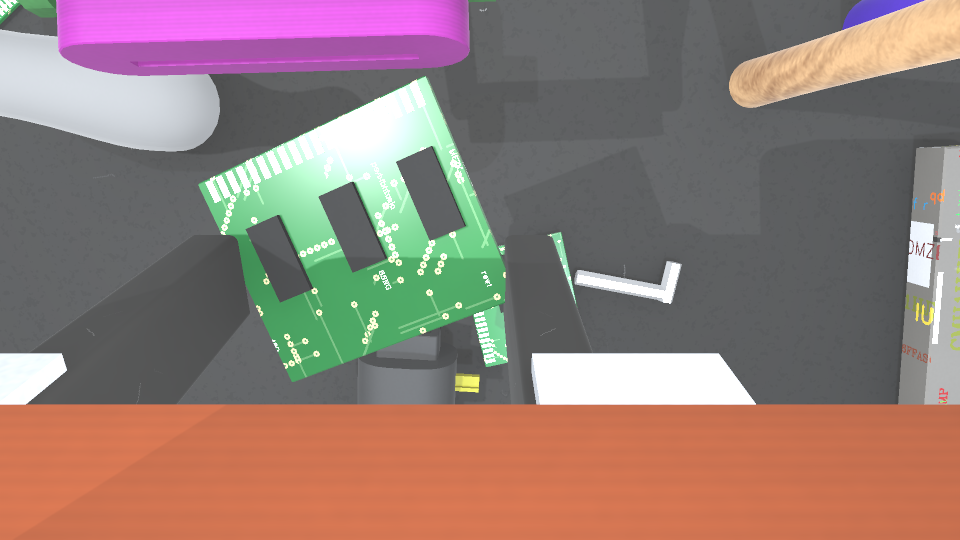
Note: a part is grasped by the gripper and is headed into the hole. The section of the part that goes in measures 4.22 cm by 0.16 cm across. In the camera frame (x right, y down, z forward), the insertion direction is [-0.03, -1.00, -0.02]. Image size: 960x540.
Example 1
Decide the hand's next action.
Tilt the part's rear end 22 degrees to the left, pivoting on its leading end. Twist it 10 degrees clockwise, as seen from its rear end. Move the part 4 mm to the left and 4 mm toward the viewer. Then slide it straight in.

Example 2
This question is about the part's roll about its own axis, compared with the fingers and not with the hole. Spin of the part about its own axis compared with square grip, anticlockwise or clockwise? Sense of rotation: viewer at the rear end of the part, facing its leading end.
Anticlockwise
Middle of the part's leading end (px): (308,132)
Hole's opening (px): (276,60)
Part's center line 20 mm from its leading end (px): (359,247)
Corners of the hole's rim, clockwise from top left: (129,61), (417,53), (419,59), (138,66)
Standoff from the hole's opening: 10 mm
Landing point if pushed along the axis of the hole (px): (306,70)
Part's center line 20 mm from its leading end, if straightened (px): (312,257)
